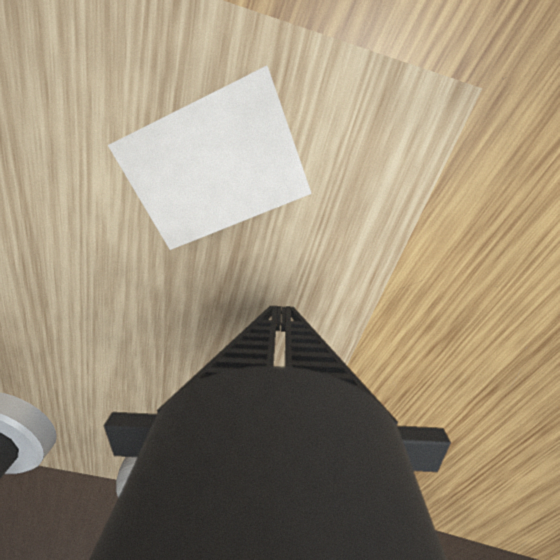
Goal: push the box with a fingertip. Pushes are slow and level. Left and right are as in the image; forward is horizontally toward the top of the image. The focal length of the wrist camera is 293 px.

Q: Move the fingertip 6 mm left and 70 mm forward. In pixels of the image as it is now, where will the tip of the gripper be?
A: [269, 181]

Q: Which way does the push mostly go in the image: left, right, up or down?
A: up

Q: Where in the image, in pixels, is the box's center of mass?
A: [222, 165]

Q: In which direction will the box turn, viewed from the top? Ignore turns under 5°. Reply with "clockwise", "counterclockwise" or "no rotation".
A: counterclockwise

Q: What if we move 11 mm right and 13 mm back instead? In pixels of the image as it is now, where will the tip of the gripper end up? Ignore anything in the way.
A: [300, 328]

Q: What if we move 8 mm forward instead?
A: [281, 296]
